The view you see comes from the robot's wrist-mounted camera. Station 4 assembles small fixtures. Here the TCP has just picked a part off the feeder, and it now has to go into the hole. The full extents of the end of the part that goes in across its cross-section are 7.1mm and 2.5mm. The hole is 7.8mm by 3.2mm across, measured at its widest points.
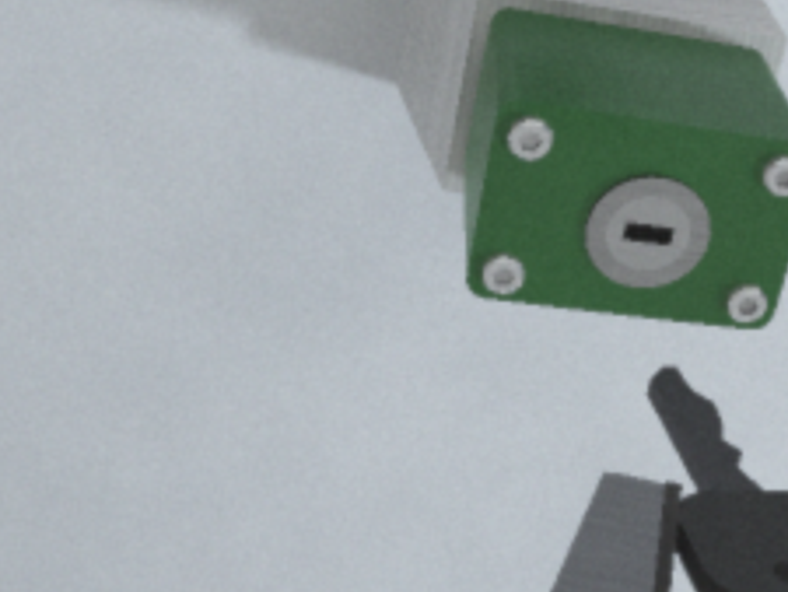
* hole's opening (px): (648, 233)
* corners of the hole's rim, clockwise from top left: (626, 221), (675, 228), (670, 245), (621, 239)
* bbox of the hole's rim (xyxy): [621, 221, 675, 245]
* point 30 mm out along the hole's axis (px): (677, 340)
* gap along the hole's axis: 38.5 mm
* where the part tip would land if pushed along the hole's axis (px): (631, 232)
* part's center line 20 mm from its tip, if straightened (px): (692, 470)
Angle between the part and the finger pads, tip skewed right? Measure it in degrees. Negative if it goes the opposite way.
-21
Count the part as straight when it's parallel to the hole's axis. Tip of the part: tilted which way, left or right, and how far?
9° to the left
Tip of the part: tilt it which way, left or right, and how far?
9° to the right
